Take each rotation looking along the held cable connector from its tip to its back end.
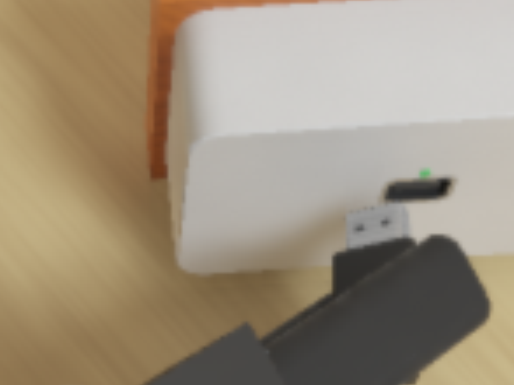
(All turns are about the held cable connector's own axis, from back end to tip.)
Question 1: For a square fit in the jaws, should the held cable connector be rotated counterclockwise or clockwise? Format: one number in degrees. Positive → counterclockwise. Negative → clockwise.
-30
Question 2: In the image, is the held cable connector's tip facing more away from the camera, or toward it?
Away
